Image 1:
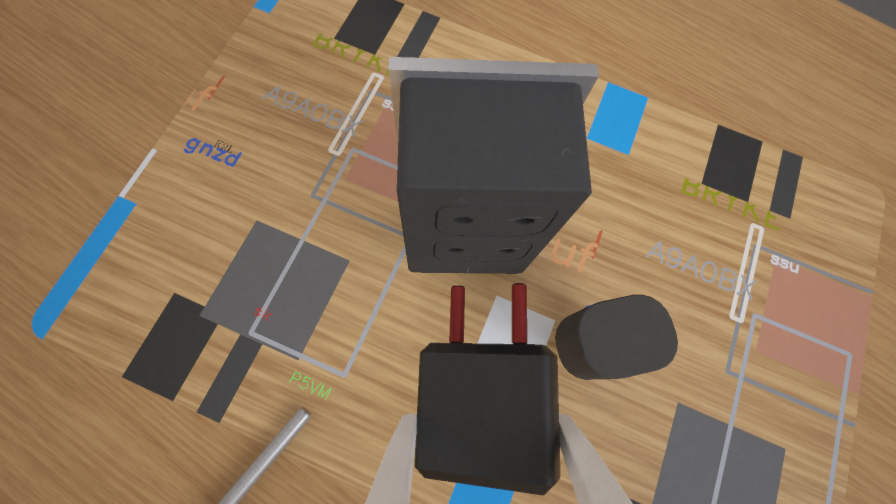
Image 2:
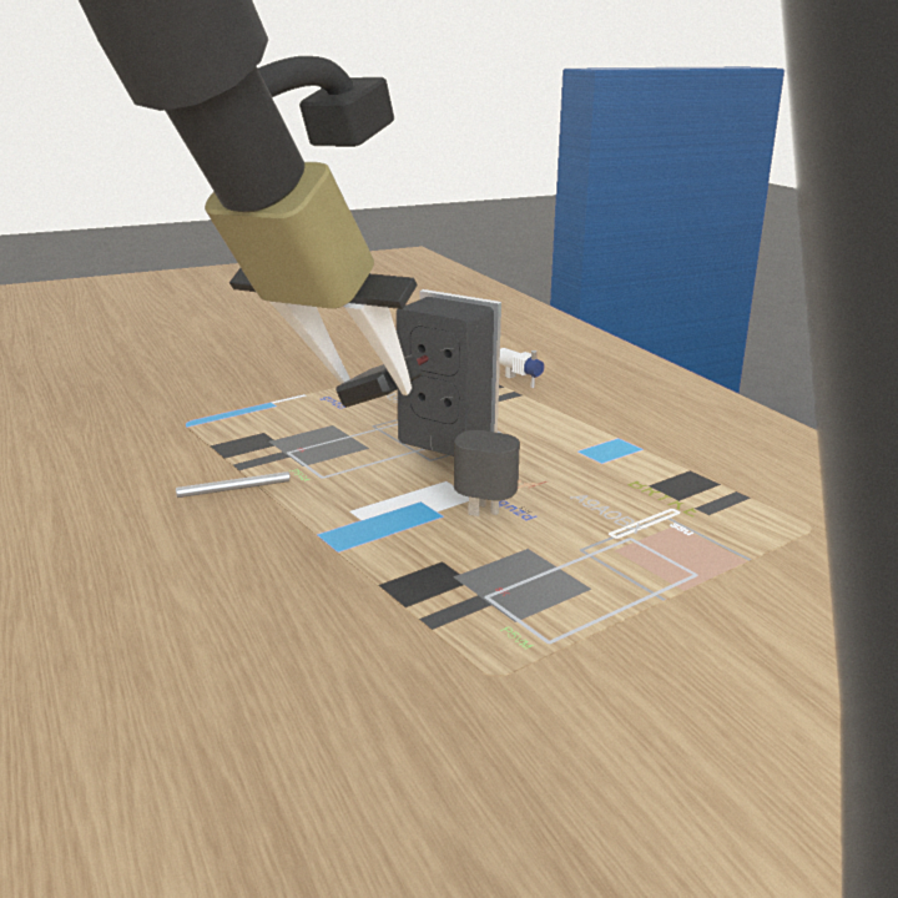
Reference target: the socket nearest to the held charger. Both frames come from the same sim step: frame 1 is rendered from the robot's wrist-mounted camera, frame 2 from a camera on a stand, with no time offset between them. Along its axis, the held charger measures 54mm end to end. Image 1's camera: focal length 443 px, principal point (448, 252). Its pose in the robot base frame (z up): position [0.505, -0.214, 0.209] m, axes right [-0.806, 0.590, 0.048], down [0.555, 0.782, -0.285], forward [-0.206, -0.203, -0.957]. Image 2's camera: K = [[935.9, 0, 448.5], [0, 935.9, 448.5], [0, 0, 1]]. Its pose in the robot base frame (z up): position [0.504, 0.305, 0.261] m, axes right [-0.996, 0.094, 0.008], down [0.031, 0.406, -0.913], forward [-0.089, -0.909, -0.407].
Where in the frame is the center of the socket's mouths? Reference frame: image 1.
(493, 221)
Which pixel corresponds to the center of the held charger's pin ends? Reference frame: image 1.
(487, 285)
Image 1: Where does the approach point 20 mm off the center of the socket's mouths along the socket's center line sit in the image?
(495, 285)
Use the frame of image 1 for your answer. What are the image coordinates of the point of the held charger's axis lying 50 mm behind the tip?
(485, 468)
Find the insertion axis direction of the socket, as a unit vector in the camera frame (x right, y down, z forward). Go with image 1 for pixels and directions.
[0.00, -0.96, 0.29]
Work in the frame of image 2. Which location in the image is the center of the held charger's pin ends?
(414, 362)
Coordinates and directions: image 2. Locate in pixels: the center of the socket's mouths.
(434, 351)
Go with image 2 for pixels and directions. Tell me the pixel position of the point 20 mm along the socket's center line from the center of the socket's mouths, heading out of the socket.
(416, 360)
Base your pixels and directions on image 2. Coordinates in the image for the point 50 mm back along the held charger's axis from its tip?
(363, 389)
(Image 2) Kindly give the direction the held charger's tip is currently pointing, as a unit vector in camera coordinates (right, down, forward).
[0.54, -0.38, 0.75]
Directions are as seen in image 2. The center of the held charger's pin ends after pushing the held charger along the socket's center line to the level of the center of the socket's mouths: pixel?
(431, 353)
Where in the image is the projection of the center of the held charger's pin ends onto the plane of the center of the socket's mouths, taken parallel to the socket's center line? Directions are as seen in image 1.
(486, 222)
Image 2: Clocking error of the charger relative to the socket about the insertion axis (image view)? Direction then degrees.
CCW 26 deg
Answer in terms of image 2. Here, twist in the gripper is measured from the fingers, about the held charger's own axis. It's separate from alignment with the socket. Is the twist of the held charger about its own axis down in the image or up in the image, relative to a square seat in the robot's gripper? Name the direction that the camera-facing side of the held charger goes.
Up
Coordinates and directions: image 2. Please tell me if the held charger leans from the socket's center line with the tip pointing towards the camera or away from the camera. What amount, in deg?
Towards, 3°
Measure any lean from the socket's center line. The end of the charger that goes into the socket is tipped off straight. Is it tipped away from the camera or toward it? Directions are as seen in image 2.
toward
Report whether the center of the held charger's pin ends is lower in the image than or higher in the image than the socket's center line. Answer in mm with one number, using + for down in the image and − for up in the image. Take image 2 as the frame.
+0.2
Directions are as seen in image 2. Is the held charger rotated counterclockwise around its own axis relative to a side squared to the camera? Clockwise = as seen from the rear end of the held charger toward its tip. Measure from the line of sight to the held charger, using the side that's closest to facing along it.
No
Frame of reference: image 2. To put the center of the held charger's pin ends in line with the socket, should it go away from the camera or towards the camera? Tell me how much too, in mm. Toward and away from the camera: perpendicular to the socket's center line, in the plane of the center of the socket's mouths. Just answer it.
Towards, 2.7 mm
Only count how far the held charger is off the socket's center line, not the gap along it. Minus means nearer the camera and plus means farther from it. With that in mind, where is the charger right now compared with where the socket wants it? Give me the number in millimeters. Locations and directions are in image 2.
+2.7 mm
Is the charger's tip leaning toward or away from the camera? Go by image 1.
It's leaning toward the camera.
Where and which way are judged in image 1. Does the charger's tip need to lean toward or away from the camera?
It needs to lean away from the camera.
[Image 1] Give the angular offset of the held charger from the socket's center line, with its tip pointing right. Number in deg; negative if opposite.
+2
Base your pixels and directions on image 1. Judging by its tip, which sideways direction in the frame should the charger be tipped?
Left
